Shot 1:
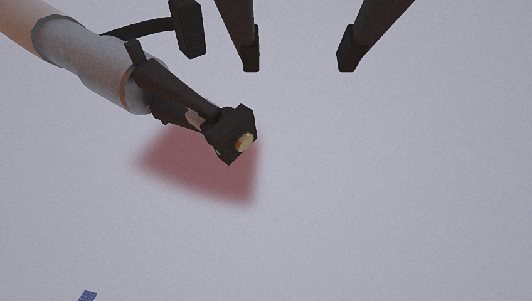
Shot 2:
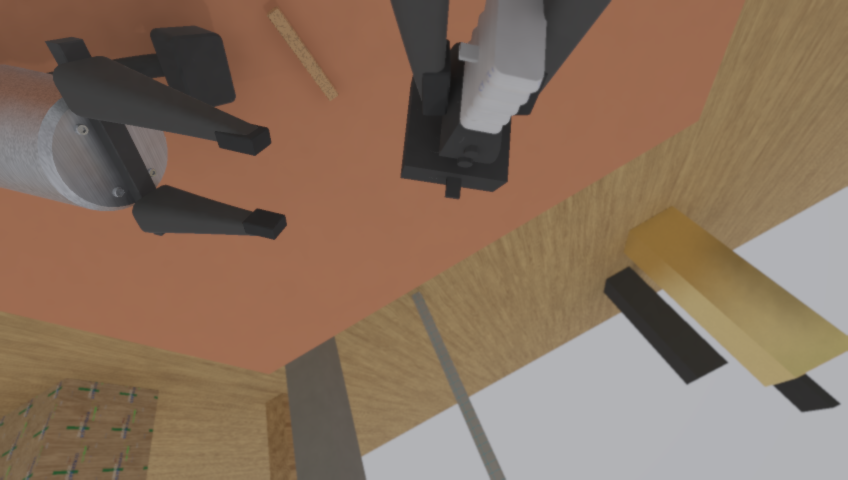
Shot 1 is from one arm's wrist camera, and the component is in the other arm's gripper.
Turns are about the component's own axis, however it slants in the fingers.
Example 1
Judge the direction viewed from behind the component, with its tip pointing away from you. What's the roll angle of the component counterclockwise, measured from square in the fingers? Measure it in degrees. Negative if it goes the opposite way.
-6

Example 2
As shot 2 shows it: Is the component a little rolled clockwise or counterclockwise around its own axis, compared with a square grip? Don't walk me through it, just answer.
Clockwise
